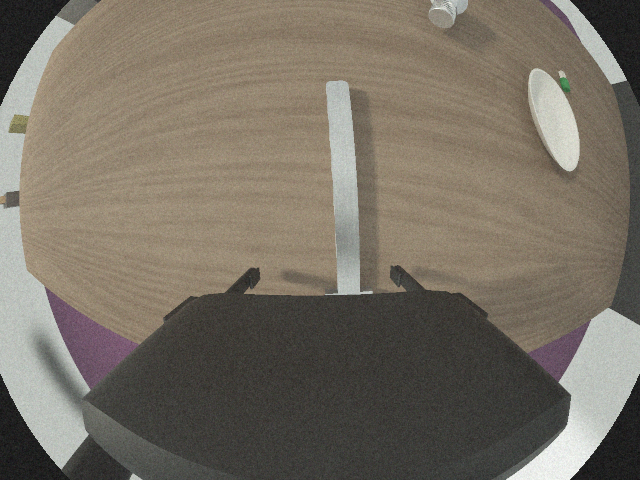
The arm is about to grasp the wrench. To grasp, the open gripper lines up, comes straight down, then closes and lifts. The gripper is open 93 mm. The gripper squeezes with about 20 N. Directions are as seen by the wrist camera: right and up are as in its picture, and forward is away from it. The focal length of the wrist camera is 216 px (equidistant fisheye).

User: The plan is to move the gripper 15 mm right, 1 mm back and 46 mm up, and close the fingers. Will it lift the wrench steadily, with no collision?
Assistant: Yes.
